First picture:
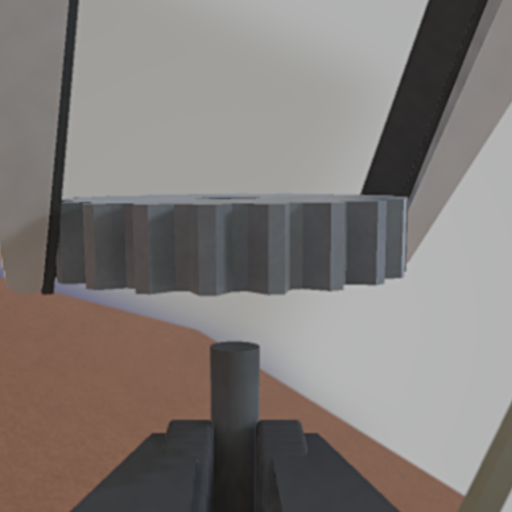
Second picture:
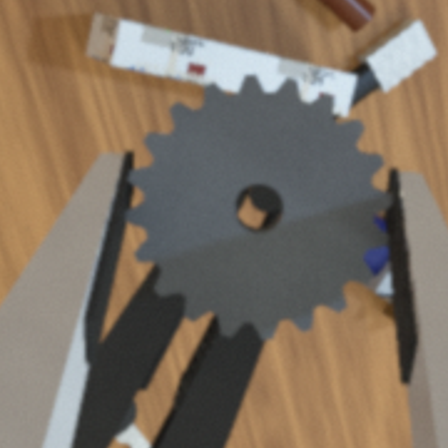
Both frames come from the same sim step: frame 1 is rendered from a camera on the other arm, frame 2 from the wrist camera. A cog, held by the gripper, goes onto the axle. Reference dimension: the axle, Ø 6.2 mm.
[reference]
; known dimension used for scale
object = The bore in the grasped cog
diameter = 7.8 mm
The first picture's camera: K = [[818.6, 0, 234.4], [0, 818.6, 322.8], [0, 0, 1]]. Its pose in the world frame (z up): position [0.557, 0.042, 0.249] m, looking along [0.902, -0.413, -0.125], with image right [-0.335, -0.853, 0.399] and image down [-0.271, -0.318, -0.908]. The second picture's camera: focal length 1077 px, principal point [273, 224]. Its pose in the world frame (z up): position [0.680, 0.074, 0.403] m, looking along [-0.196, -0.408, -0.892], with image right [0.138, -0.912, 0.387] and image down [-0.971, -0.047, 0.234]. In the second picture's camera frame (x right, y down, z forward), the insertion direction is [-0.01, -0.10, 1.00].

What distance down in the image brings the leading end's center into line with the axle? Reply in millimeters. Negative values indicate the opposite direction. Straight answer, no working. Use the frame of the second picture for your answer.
-0.8
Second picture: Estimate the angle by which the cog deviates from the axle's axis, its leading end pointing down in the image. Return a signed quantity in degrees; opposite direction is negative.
+0.3
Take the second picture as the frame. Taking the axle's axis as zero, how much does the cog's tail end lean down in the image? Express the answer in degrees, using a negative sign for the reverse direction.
-0.3
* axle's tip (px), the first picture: [234, 346]
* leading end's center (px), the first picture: [228, 270]
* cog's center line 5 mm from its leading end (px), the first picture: [227, 228]
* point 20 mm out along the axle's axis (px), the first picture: [234, 182]
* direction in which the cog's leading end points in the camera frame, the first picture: [0.01, 0.98, 0.18]
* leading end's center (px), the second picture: [259, 204]
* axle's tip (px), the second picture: [266, 195]
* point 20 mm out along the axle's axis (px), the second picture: [267, 204]
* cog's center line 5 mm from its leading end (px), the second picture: [259, 206]
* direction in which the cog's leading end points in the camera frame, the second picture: [-0.01, -0.09, 1.00]
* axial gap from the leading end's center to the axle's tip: 9.6 mm
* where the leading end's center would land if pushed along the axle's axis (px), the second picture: [259, 200]
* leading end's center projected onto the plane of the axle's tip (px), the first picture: [228, 348]
